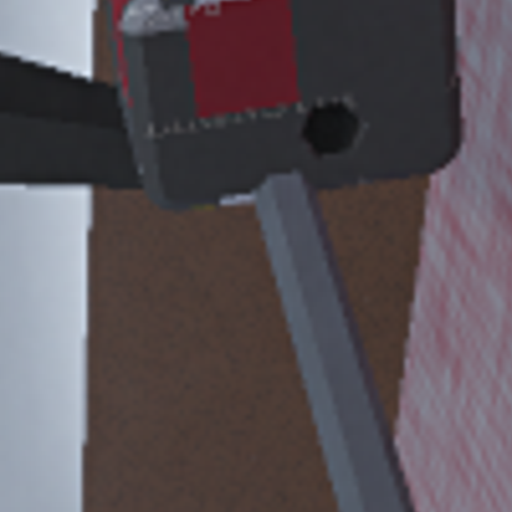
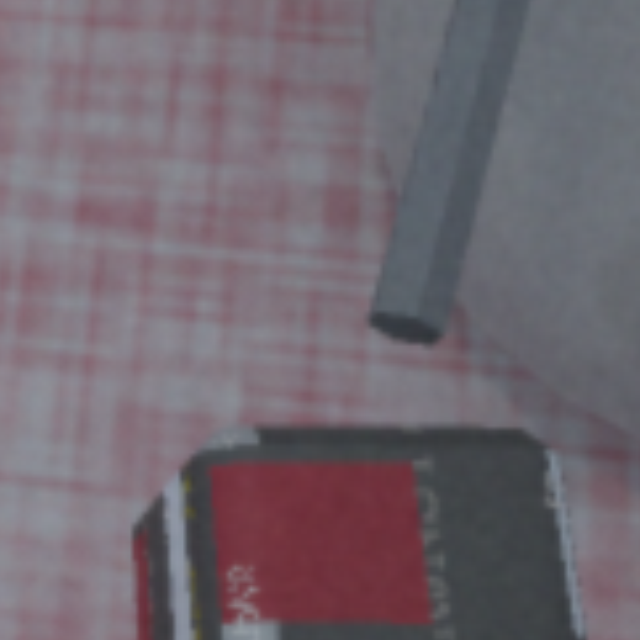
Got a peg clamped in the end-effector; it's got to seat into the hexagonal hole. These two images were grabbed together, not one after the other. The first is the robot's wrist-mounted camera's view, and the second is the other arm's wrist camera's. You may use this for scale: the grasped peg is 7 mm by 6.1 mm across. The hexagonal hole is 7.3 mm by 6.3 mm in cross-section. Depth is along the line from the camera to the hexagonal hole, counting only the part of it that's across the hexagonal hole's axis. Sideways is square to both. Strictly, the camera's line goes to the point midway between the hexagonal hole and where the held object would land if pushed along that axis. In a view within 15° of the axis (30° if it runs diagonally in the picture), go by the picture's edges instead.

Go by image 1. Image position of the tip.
(284, 192)

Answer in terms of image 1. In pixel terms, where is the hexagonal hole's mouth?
(332, 130)

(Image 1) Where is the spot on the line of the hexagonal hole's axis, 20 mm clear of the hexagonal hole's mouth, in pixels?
(370, 200)

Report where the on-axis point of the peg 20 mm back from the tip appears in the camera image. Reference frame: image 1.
(323, 325)

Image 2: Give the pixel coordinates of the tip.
(405, 329)

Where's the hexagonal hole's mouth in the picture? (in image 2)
(379, 483)

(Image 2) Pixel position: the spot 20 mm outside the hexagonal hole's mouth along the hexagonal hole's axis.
(355, 272)

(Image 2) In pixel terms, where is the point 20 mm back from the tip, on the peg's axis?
(456, 135)

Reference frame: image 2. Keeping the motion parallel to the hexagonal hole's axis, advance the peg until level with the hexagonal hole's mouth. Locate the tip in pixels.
(421, 463)

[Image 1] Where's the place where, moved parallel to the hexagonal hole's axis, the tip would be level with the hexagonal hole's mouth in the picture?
(265, 151)

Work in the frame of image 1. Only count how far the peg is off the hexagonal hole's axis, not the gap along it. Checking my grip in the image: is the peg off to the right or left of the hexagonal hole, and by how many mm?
Left, 8.1 mm

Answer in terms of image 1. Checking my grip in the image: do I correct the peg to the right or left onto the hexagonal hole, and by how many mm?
Right, 8.1 mm

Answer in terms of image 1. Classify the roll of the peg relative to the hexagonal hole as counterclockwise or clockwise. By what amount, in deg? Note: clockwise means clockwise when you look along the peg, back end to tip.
Clockwise, 1°

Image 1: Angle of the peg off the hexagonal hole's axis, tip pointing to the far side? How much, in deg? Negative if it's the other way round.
-19
